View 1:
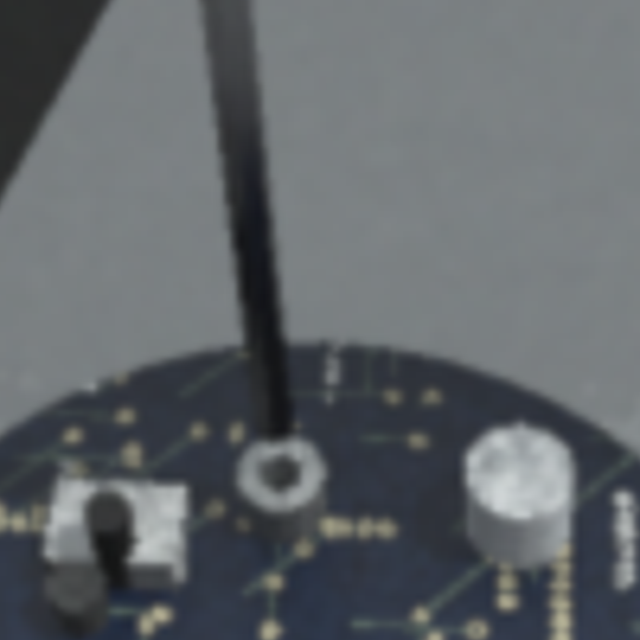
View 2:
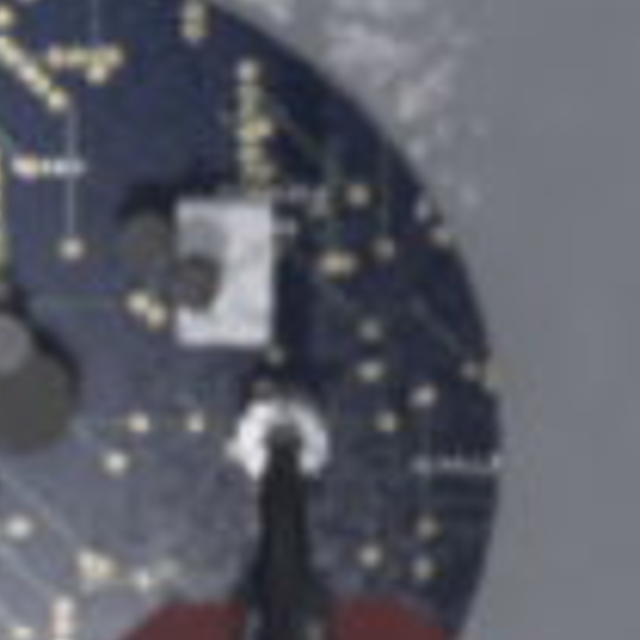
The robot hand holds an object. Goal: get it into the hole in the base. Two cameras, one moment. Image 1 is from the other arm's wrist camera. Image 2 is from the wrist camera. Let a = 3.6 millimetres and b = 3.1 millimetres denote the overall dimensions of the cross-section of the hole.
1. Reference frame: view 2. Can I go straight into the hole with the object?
Yes. It's lined up and straight, so guide it straight in.
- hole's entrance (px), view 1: (280, 473)
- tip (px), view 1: (275, 430)
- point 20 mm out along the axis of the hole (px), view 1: (261, 308)
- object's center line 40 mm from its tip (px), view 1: (230, 38)
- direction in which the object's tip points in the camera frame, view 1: [0.09, 0.66, 0.74]
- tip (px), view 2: (282, 459)
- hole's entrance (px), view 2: (282, 441)
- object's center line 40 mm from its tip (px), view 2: (282, 633)
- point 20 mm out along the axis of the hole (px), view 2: (282, 512)
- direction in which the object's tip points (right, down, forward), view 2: [0.00, -0.12, 0.99]
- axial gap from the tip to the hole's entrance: 6 mm
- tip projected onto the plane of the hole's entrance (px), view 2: (282, 441)
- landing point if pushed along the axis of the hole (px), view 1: (280, 473)

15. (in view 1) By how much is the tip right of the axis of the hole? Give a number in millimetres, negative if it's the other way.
0

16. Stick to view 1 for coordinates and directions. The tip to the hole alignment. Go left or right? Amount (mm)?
0 mm
